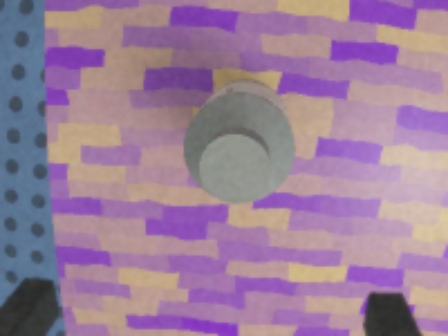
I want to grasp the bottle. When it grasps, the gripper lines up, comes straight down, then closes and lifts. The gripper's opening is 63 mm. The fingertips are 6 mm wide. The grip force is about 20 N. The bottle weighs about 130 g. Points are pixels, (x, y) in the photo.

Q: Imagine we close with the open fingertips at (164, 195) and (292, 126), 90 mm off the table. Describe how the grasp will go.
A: It's held firmly, and lifts cleanly.
